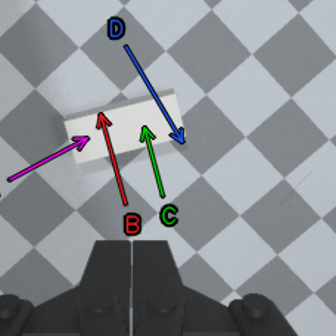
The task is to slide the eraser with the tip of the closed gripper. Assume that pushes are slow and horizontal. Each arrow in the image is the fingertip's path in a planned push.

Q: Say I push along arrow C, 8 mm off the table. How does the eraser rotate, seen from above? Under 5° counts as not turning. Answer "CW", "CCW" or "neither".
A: CCW

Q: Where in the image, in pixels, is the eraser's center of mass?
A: (125, 125)
